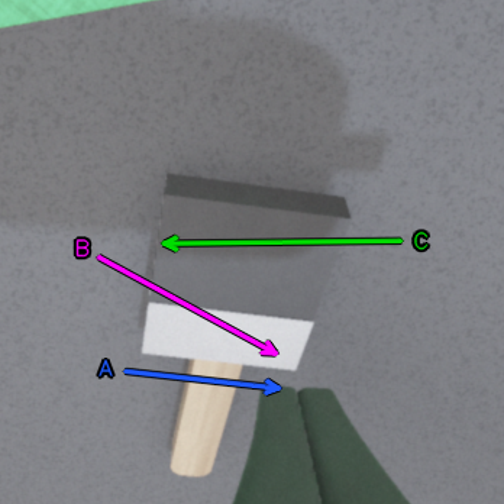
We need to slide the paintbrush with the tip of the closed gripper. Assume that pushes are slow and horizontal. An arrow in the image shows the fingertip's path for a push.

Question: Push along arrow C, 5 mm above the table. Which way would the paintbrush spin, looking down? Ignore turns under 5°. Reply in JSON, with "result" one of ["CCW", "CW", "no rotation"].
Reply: {"result": "CCW"}
